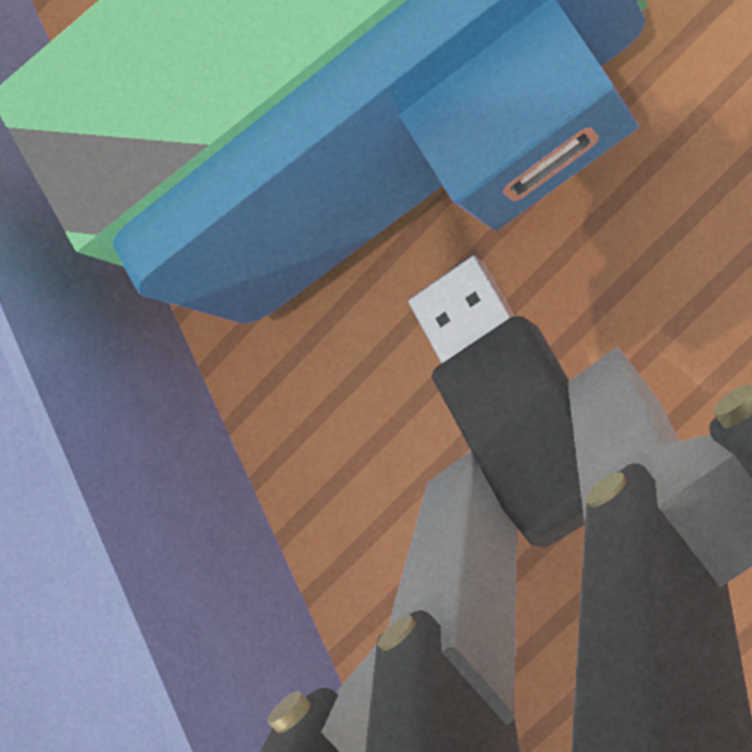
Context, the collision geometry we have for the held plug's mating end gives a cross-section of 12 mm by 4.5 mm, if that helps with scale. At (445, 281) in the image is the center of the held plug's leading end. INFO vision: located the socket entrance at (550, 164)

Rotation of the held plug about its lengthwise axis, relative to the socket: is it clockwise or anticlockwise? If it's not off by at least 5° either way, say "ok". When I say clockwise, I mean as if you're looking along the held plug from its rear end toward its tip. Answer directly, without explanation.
ok
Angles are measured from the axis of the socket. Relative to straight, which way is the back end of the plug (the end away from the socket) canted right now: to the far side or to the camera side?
Camera side
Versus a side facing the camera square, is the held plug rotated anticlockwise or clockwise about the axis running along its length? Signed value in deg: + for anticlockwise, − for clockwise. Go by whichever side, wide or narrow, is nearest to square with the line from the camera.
+12.3
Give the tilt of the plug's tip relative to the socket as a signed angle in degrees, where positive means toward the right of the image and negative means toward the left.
+2.2°
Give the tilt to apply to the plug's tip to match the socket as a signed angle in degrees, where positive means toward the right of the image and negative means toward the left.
-2.2°
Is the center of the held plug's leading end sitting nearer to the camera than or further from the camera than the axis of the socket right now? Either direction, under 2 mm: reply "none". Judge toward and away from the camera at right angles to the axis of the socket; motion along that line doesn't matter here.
further
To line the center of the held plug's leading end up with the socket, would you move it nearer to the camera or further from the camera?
nearer
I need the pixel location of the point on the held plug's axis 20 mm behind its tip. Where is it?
(509, 395)
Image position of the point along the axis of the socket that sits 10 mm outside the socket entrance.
(588, 222)
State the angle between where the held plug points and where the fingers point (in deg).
57.4
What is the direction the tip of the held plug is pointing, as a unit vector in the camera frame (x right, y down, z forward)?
[-0.46, -0.85, 0.26]
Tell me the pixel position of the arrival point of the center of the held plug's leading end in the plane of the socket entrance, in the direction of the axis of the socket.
(435, 263)
